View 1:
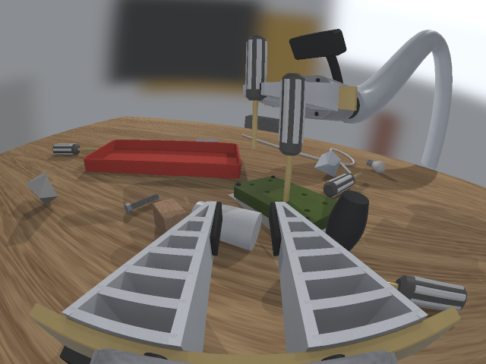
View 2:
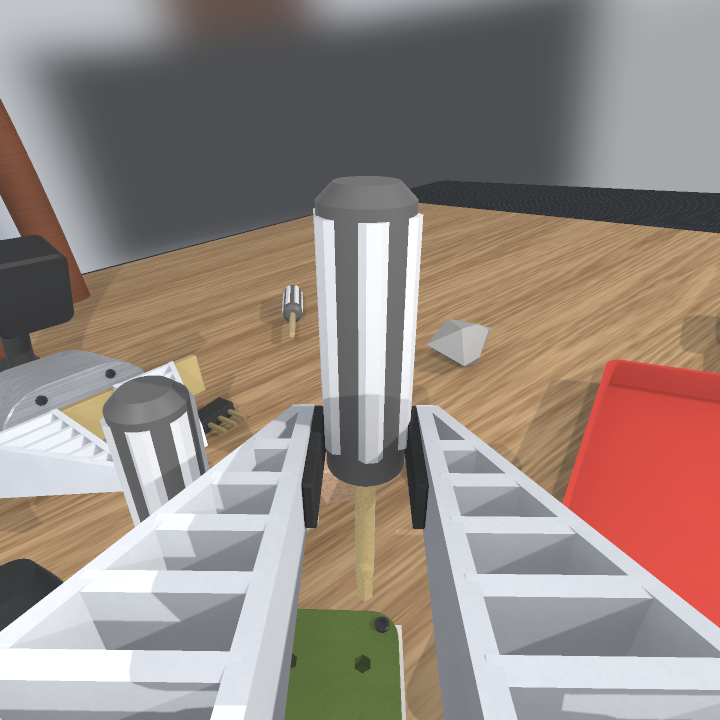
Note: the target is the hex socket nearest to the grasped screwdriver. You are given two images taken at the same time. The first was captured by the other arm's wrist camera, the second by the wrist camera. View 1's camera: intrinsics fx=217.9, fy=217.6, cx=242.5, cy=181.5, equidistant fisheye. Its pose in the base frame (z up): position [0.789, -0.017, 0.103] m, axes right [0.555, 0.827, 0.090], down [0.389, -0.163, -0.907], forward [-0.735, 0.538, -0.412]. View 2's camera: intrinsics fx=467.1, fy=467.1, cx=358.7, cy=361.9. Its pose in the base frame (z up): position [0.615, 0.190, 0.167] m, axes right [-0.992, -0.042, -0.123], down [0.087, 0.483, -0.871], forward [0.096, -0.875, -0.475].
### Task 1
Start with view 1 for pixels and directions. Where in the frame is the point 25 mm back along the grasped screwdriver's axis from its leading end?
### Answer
(254, 121)

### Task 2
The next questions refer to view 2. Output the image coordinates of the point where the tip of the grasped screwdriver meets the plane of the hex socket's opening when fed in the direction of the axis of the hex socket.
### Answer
(364, 667)

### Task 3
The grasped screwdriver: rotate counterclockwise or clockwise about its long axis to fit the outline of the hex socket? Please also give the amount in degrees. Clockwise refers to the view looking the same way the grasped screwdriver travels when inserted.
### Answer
1.0° clockwise

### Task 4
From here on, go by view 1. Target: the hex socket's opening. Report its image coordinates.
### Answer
(252, 184)

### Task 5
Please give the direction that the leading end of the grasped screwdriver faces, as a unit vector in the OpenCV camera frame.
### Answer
[-0.02, 0.95, 0.32]

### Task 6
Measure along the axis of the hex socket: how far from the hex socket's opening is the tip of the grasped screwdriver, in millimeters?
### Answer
36.5 mm

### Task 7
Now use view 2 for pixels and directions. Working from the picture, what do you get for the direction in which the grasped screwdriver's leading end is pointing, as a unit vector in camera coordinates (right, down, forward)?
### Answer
[0.00, 0.88, 0.48]

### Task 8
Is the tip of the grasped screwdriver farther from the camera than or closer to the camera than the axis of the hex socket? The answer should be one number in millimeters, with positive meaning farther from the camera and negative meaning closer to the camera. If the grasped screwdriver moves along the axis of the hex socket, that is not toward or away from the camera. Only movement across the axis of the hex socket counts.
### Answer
-1.3

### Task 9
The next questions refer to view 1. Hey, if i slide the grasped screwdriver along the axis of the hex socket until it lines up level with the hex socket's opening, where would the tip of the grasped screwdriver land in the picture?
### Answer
(252, 184)

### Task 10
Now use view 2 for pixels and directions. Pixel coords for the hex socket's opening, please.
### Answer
(362, 663)

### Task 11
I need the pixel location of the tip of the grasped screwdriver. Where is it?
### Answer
(364, 594)

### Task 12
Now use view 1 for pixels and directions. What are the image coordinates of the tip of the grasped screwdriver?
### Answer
(254, 148)

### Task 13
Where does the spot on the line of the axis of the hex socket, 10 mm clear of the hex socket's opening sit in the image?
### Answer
(252, 174)

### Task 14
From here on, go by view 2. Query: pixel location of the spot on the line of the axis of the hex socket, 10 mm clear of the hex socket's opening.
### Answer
(362, 645)

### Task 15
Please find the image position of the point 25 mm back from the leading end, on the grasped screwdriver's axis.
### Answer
(364, 530)

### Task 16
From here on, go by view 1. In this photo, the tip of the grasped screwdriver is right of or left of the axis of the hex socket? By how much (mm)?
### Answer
0.6 mm right

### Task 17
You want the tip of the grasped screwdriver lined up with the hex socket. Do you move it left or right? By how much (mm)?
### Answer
0.6 mm left
